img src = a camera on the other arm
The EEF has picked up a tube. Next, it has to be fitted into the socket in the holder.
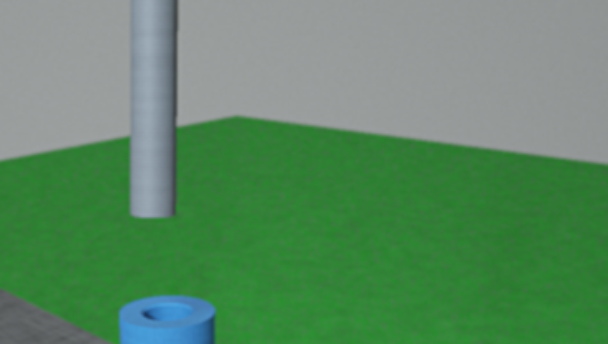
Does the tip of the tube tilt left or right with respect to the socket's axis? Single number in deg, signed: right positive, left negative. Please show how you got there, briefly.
Tip at [153, 213]
20 mm back along its center line: [153, 58]
If it were straight, that would be at [146, 59]
The difference has a component of 7.3 px right
At about 7.86 px/mm, that's 7.3 / 7.86 = 0.9 mm
Its back end leans asin(0.9 / 20) = 3° that way, so its tip points left
Answer: -3

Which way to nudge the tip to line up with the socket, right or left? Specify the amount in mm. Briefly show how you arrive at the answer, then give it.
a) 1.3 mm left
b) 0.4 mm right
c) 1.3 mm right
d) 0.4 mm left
Tip at [153, 213], socket at [167, 311]
Gap along the axis ≈ 14.0 mm
Pushed straight in, it lands at [157, 312]
Its miss has a component of 9.3 px left
Scale that way ≈ 7.23 px/mm
Offset = 9.3 / 7.23 = 1.3 mm
Answer: c

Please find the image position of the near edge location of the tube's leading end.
[153, 217]

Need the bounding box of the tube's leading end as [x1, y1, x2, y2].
[130, 210, 176, 217]

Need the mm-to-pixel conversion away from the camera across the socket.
2.4

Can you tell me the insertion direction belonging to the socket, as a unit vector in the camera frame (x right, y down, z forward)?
[0.04, 0.96, 0.29]

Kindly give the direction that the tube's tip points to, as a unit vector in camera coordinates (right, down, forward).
[0.00, 0.97, 0.23]
